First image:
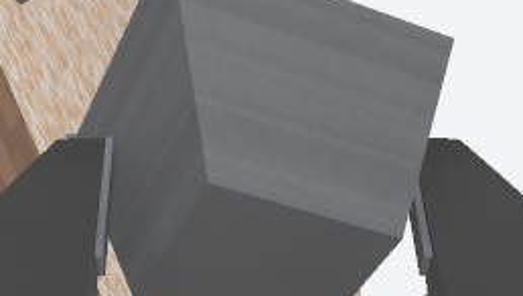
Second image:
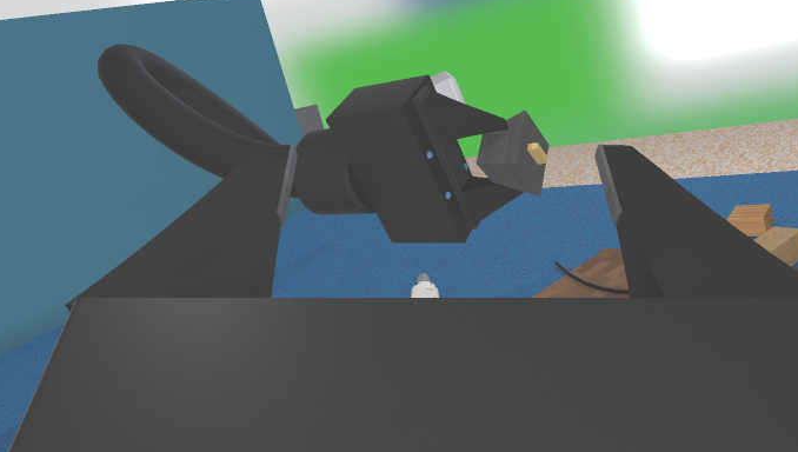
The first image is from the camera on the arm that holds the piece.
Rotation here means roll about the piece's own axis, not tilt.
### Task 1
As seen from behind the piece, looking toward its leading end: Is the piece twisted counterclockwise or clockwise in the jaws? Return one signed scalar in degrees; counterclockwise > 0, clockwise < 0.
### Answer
-23
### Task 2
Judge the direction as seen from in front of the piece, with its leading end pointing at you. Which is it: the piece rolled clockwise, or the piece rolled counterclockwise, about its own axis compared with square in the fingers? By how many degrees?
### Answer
counterclockwise, 23 degrees
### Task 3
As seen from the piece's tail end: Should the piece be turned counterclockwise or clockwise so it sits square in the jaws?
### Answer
counterclockwise
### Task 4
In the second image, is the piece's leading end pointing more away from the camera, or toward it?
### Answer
toward
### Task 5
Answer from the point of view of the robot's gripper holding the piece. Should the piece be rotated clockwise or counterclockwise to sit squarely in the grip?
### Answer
counterclockwise
